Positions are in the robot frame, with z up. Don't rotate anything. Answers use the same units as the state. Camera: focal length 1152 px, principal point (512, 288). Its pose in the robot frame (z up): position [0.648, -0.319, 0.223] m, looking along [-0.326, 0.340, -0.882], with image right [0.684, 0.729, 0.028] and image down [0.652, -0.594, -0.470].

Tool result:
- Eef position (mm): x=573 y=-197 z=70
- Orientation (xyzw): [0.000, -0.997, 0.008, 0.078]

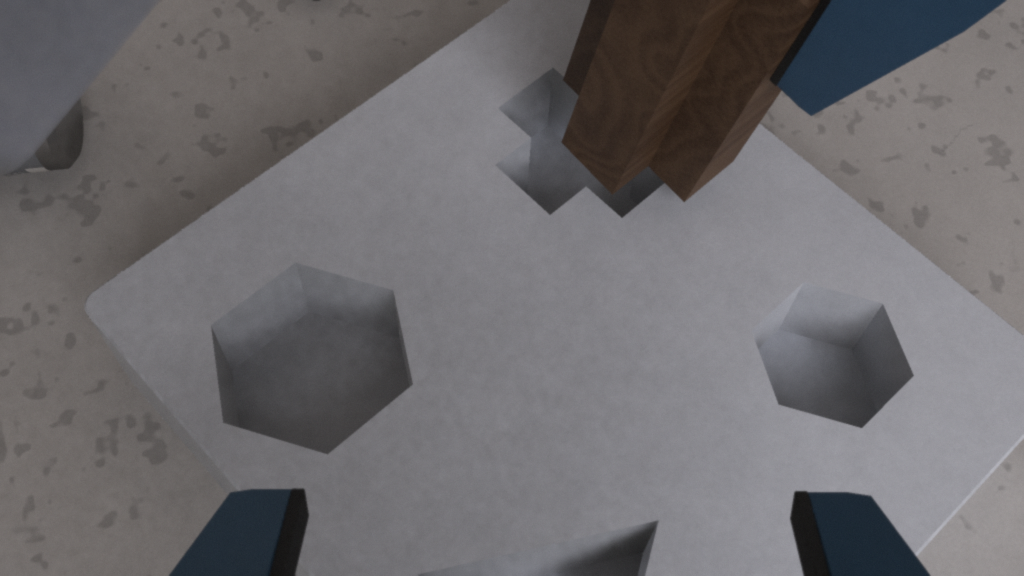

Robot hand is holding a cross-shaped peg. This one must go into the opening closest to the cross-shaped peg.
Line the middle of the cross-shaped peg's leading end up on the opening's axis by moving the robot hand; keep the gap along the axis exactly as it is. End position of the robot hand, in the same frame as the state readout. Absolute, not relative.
x=564 y=-205 z=70
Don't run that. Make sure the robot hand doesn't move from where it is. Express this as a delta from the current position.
x=0 y=0 z=0
